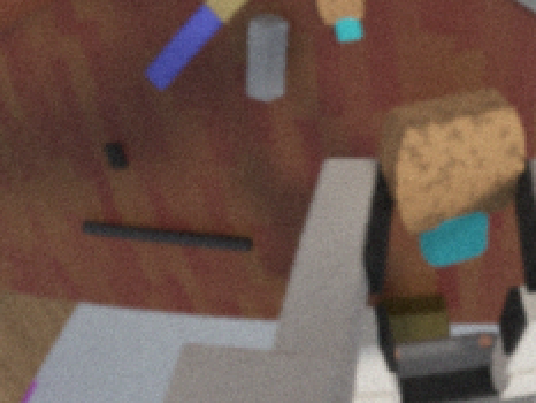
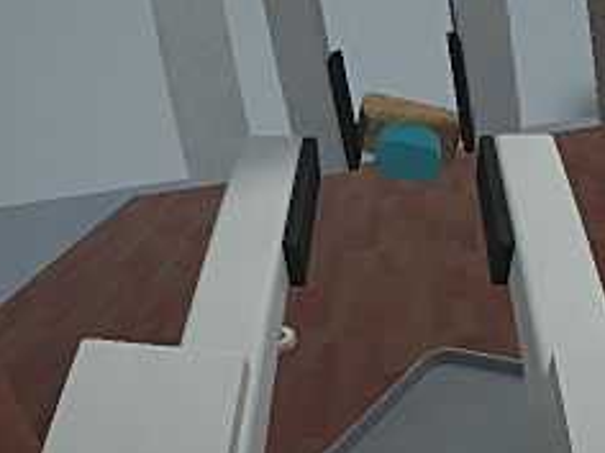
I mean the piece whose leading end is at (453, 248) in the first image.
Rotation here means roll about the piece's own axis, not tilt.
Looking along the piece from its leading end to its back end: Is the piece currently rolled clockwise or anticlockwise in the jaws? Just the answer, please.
Clockwise
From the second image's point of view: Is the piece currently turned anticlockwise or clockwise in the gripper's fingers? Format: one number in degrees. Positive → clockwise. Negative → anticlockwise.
21.9
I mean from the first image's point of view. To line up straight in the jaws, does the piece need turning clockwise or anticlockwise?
Clockwise
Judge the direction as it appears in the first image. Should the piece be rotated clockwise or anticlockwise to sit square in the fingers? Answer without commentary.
Clockwise
